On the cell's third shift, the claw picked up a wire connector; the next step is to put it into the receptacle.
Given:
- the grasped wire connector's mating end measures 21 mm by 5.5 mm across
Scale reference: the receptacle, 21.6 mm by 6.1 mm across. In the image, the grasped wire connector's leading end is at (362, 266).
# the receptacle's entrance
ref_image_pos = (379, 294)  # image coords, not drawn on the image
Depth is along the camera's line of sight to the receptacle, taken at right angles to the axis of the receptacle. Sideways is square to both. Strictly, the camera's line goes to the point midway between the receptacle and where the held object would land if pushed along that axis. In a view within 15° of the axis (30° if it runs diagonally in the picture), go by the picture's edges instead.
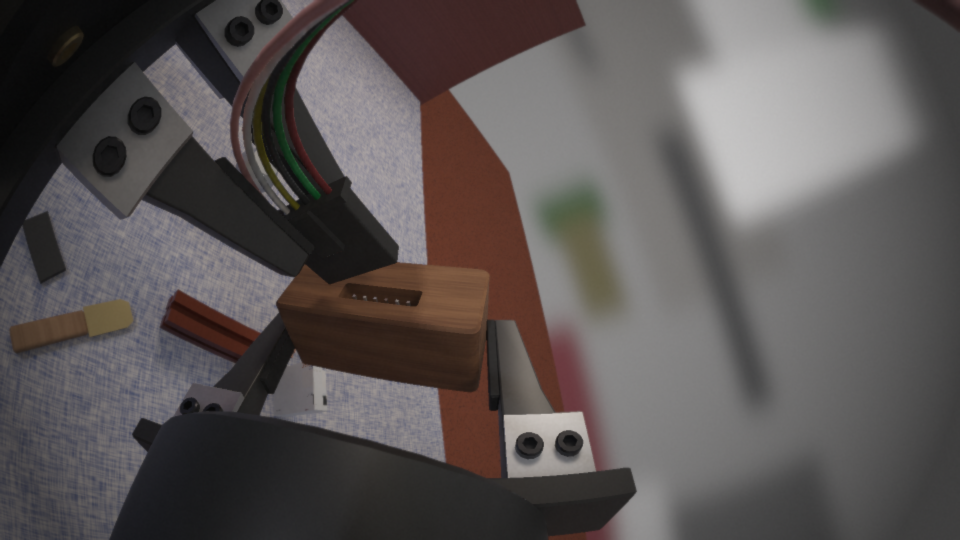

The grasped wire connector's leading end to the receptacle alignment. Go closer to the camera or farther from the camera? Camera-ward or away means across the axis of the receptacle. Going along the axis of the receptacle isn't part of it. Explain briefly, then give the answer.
Leading end at (362, 266), receptacle at (379, 294)
Gap along the axis ≈ 7.9 mm
Pushed straight in, it lands at (368, 291)
Its miss has a component of 5.5 px farther from the camera
Scale that way ≈ 2.45 px/mm
Offset = 5.5 / 2.45 = 2.2 mm
Answer: Closer
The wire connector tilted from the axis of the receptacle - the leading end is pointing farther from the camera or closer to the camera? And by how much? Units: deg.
Farther, 9°
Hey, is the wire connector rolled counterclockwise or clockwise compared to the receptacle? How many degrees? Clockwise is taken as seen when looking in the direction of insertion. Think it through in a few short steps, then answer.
Across its leading end, its midline runs from (330, 277) to (399, 254)
Matched to the receptacle, that would run from (332, 272) to (398, 259)
So it's rolled about 8° counterclockwise
Answer: Counterclockwise, 8°
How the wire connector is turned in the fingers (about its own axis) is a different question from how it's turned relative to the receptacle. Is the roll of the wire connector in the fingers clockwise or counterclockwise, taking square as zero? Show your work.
Across its leading end, its midline runs from (330, 277) to (399, 254)
Square in the fingers, that would run from (336, 263) to (394, 269)
So it's rolled about 23° counterclockwise
Answer: Counterclockwise
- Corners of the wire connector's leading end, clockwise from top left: (332, 268), (399, 245), (398, 263), (329, 285)
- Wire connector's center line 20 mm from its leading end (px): (310, 213)
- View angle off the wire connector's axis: 53°
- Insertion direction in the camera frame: [-0.02, 0.80, 0.60]
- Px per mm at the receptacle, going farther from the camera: 2.5
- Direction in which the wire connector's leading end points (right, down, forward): [0.35, 0.54, 0.76]
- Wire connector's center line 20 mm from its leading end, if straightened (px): (349, 191)
